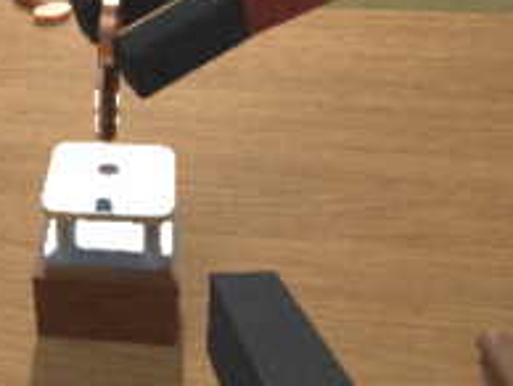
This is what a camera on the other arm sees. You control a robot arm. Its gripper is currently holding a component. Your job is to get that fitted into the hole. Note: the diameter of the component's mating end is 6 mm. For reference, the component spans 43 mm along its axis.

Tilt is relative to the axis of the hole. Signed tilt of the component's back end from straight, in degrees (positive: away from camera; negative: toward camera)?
-5°

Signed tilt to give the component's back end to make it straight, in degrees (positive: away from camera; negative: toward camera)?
+5°

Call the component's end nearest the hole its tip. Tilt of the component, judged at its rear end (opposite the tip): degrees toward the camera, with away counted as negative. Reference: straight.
5°

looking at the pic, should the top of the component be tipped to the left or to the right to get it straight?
left
